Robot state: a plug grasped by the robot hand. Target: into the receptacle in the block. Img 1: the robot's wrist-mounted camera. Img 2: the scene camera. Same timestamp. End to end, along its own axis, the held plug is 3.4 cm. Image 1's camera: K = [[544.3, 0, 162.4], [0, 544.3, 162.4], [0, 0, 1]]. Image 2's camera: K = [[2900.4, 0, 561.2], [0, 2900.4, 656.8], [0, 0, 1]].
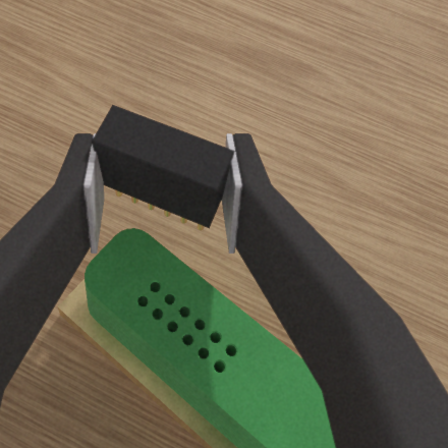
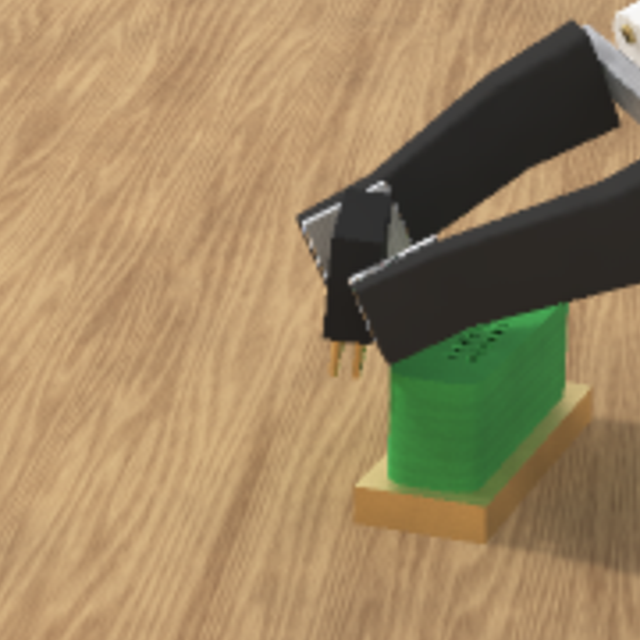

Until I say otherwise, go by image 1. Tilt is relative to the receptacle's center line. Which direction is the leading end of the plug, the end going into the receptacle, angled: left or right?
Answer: right

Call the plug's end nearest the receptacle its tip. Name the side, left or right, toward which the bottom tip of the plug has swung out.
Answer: right

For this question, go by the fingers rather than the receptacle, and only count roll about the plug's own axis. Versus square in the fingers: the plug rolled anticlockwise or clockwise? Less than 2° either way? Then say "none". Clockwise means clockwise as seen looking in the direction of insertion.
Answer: Clockwise

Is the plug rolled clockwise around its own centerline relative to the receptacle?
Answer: No

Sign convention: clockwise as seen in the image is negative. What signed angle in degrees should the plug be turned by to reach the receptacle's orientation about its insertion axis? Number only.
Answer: -16

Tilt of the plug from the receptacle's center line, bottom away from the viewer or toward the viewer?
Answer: Away

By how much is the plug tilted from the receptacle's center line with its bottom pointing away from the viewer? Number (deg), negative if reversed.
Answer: 4

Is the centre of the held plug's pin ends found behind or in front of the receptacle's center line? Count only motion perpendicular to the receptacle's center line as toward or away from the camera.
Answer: Behind

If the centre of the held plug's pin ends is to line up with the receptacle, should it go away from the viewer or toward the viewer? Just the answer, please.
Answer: Toward

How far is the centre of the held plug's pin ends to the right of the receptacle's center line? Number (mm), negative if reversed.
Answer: -16

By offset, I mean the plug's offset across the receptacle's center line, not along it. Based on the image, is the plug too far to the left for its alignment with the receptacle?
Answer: Yes
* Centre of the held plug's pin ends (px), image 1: (162, 202)
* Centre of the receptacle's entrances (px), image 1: (186, 325)
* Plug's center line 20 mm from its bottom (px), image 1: (162, 171)
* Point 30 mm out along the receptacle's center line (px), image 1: (203, 291)
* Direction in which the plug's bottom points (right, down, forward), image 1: [0.00, 0.45, 0.89]
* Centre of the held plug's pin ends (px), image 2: (349, 354)
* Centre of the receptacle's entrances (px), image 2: (478, 340)
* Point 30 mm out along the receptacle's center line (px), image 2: (482, 216)
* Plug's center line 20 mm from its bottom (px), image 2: (357, 272)
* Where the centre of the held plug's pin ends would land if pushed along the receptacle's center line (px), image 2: (349, 362)
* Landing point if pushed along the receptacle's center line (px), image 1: (162, 205)
